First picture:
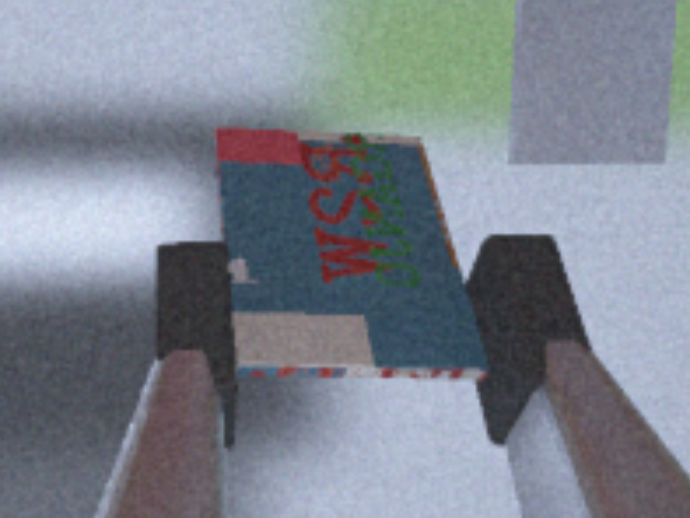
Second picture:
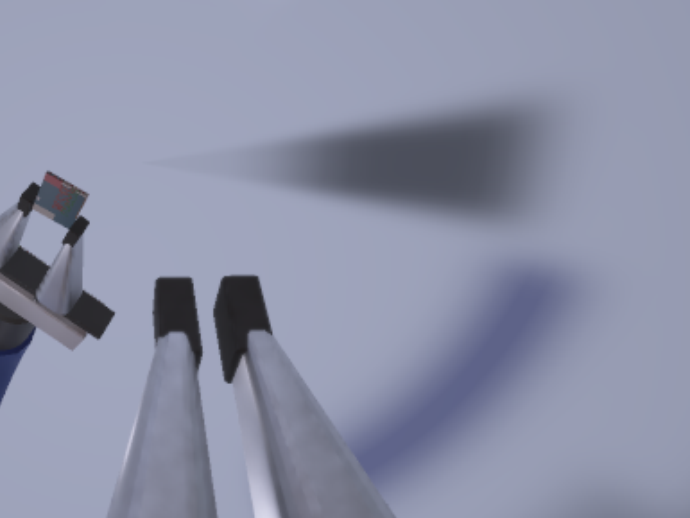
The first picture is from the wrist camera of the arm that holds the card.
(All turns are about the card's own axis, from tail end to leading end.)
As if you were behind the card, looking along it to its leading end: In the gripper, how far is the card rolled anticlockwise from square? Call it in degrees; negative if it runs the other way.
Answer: -6
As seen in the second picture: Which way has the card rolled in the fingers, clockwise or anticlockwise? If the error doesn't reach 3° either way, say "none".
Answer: anticlockwise
